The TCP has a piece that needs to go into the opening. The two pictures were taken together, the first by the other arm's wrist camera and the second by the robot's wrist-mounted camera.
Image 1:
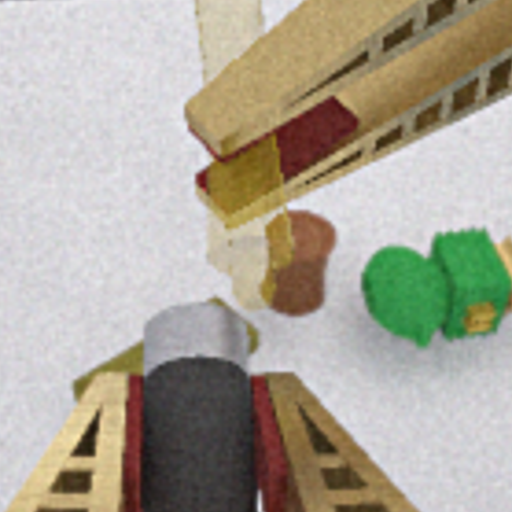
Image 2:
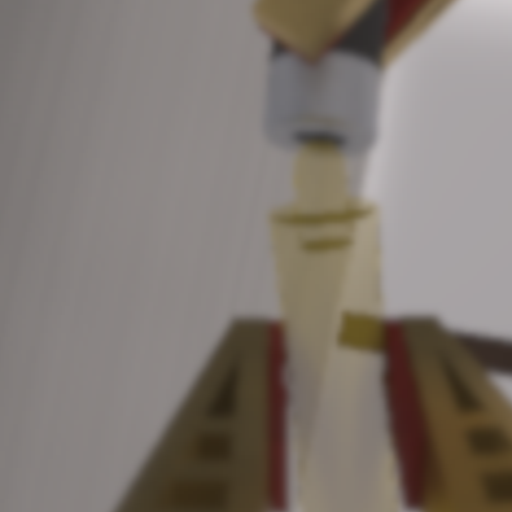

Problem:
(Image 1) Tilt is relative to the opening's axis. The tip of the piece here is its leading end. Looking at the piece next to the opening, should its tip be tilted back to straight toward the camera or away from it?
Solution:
Its tip should be tilted back toward the camera.
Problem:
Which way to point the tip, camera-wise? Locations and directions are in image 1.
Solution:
Toward the camera.
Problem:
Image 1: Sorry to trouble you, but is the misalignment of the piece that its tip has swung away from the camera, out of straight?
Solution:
Yes
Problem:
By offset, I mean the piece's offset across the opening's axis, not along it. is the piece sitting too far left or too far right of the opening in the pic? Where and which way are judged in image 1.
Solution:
too far right
